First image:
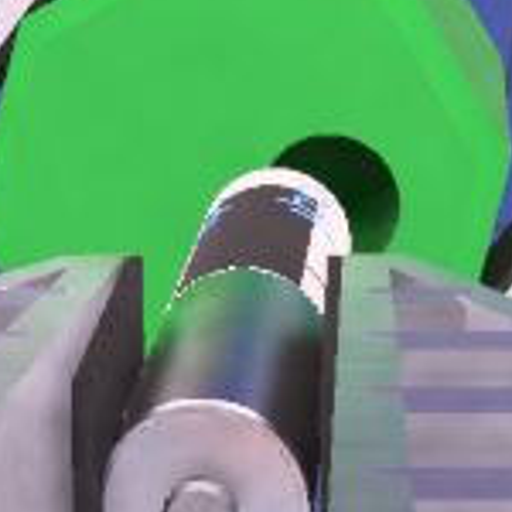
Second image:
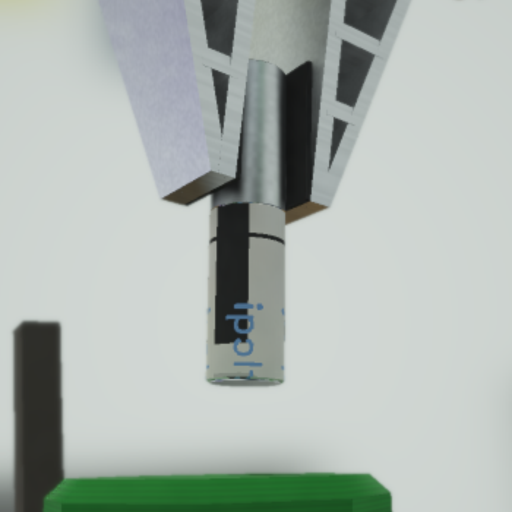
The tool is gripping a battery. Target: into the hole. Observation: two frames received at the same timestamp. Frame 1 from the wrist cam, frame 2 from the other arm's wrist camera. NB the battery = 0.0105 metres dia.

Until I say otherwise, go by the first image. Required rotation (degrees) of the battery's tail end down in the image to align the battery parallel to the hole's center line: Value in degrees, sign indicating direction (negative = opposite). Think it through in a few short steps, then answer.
Leading end at [276, 239]
30 mm back along its center line: [233, 398]
If it were straight, that would be at [220, 386]
The difference has a component of 11.4 px down in the image
At about 17.93 px/mm, that's 11.4 / 17.93 = 0.6 mm
Its tail end leans asin(0.6 / 30) = 1° that way, so its leading end points up in the image
=> -1
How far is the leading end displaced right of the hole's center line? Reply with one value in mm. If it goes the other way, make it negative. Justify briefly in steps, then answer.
Leading end at [276, 239], hole at [329, 204]
Gap along the axis ≈ 11.9 mm
Pushed straight in, it lands at [292, 198]
Its miss has a component of 37.0 px left
Scale that way ≈ 12.76 px/mm
Offset = 37.0 / 12.76 = 2.9 mm
=> -2.9
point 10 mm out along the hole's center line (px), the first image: [319, 239]
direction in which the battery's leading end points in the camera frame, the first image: [0.06, -0.05, 1.00]
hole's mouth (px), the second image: [266, 474]
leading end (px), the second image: [245, 383]
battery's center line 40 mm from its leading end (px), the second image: [249, 102]
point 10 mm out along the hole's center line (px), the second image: [264, 398]
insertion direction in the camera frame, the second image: [0.02, 0.98, -0.18]
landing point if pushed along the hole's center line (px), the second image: [246, 475]
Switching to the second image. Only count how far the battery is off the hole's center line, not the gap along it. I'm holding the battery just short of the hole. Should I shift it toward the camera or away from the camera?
I should shift it away from the camera.
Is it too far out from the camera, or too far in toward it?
Too far in toward the camera, 1.3 mm.
